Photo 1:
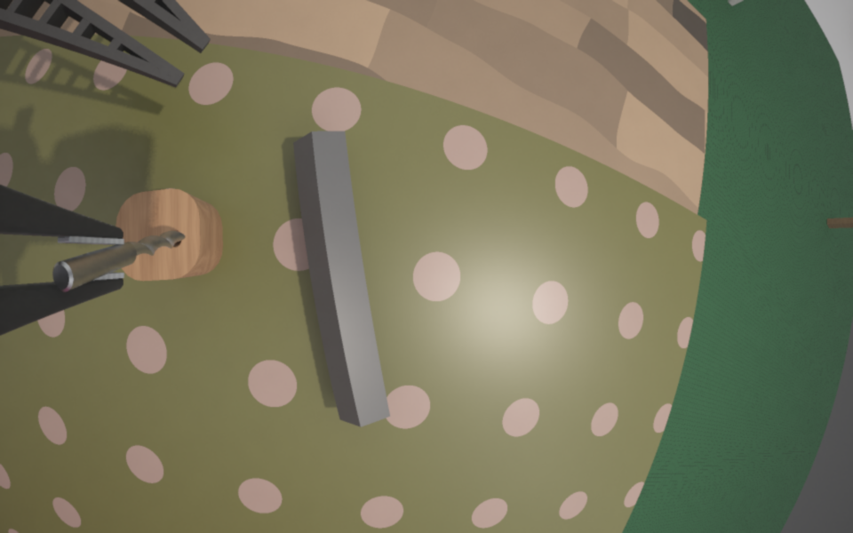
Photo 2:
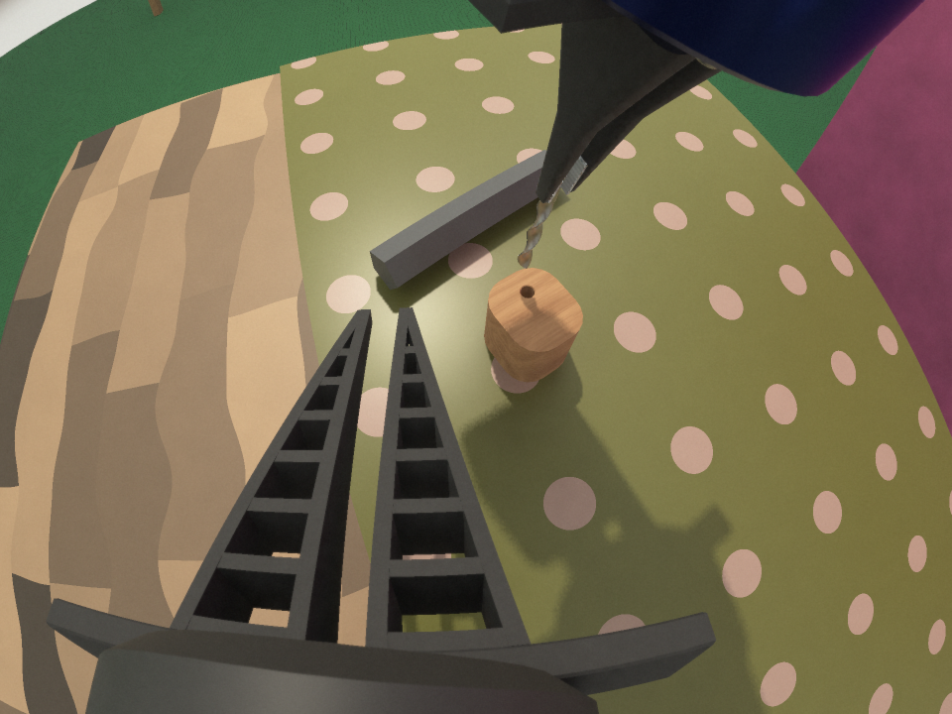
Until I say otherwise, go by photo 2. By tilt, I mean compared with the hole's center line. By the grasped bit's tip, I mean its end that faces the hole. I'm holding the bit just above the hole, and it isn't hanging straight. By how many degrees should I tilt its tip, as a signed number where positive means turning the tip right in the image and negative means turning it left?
7°

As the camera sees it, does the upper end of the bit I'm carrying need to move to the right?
No

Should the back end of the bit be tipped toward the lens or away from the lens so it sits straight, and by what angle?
Toward the lens, 6°

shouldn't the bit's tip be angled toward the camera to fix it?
no

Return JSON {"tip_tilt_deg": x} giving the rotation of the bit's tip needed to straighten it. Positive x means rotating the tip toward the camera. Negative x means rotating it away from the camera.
{"tip_tilt_deg": -6}

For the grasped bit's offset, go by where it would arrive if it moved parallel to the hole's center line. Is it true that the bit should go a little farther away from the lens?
No

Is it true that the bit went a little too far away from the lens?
Yes

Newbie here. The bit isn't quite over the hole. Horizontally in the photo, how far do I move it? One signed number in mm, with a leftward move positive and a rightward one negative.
-4.1 mm
